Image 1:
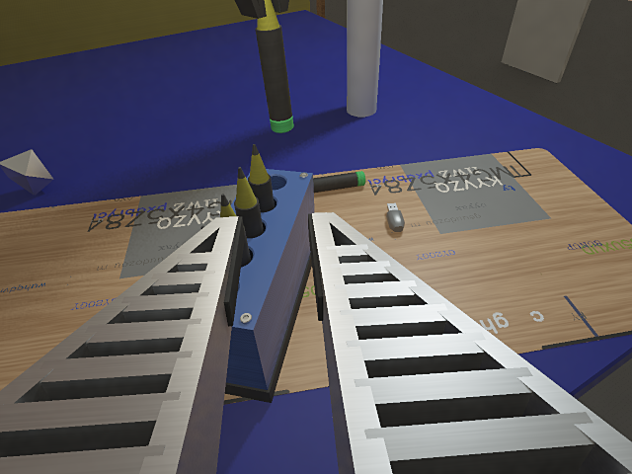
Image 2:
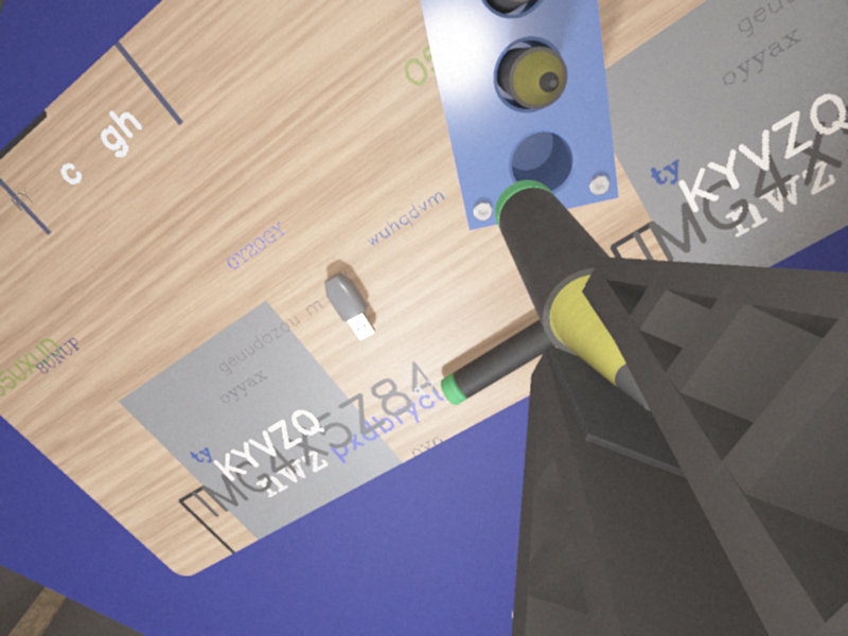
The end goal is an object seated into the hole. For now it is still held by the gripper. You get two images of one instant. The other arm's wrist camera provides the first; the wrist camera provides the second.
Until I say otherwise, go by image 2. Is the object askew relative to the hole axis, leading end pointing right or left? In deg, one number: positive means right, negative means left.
-3

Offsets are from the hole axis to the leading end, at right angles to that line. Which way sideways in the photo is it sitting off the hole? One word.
left

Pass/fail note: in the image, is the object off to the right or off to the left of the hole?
Off to the left

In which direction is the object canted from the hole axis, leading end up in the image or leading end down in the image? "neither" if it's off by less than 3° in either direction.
neither

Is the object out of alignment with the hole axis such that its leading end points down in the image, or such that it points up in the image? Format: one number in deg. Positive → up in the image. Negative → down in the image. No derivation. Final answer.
1

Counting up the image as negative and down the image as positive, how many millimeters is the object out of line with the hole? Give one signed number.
+3.9 mm

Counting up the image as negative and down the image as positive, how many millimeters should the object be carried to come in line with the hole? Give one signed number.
-3.9 mm
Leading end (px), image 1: [282, 128]
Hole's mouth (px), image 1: [273, 181]
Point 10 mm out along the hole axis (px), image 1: [272, 170]
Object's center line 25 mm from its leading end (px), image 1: [277, 90]
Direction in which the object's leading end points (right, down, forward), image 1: [0.08, 0.76, 0.65]
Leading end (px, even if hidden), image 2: [524, 209]
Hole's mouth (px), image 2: [542, 163]
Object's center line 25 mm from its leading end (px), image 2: [545, 241]
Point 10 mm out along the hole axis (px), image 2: [547, 169]
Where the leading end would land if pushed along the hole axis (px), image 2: [509, 176]
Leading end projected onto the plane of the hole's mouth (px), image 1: [287, 182]

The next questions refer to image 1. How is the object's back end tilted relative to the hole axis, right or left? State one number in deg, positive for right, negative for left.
-2

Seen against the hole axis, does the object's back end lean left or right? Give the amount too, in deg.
2° left

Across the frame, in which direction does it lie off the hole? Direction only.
right
